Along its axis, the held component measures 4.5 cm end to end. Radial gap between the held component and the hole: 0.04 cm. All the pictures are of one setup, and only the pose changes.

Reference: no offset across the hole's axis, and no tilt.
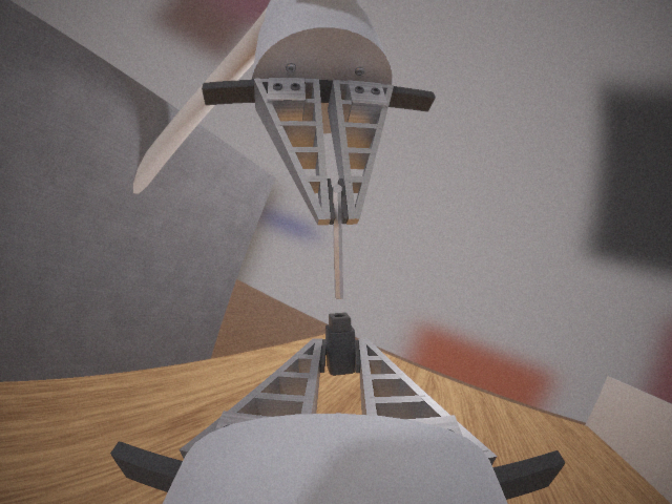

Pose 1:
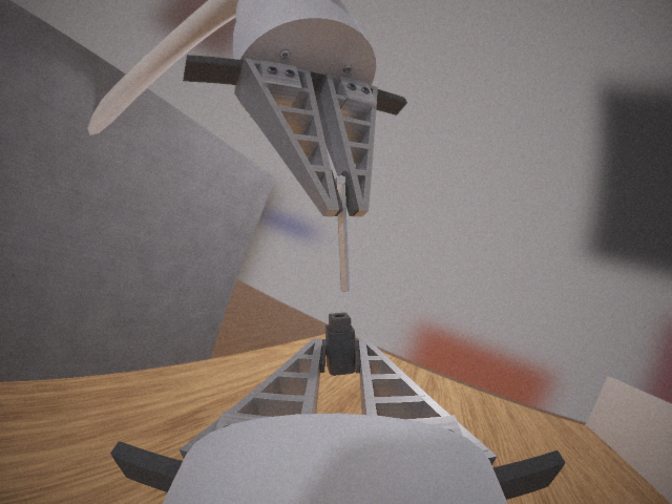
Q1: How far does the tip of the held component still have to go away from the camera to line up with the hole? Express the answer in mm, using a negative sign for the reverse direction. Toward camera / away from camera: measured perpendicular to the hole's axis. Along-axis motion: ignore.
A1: +1

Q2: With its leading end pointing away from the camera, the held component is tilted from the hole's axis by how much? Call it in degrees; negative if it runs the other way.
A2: +3

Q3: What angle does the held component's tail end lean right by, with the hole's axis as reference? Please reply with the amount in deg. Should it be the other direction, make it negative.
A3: -1

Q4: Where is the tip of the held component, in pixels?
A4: [345, 290]

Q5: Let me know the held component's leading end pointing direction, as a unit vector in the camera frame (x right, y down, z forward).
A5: [0.05, 0.99, 0.13]
